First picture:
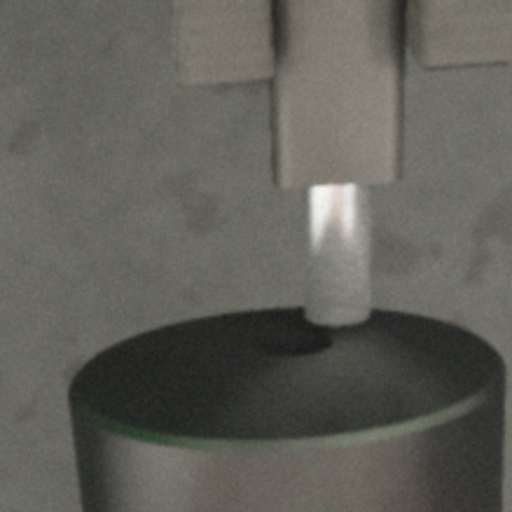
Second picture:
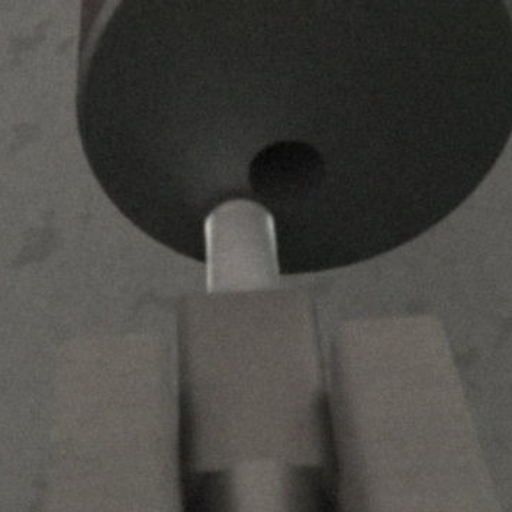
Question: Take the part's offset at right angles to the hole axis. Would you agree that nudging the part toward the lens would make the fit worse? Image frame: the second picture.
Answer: No

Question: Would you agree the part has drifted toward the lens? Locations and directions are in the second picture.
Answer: No

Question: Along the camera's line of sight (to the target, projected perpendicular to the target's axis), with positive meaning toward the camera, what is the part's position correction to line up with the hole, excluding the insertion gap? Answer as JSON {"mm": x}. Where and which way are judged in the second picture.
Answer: {"mm": 4.8}

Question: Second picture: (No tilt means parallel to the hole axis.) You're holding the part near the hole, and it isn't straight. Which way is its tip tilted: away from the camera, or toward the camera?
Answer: away

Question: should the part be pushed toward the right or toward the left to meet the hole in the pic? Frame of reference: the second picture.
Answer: toward the right

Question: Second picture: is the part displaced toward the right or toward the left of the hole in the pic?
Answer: toward the left

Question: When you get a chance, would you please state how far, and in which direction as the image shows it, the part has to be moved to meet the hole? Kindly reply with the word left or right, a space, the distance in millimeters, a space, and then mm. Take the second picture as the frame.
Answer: right 5.1 mm
